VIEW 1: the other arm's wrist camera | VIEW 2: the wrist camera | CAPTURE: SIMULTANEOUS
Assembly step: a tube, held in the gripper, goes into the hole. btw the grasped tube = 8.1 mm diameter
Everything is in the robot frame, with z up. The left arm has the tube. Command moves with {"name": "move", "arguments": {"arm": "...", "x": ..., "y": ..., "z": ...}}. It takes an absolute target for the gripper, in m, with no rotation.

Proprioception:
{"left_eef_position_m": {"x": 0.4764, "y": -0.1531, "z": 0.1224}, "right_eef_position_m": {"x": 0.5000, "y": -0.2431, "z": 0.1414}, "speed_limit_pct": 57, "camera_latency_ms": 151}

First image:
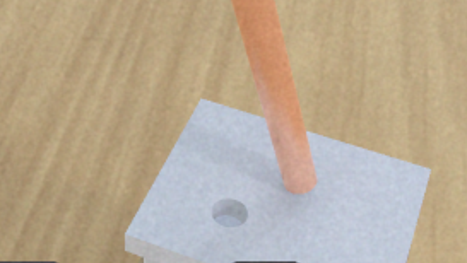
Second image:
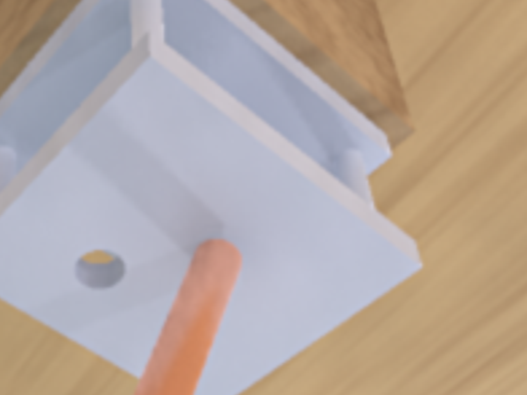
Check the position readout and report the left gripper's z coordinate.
0.1224
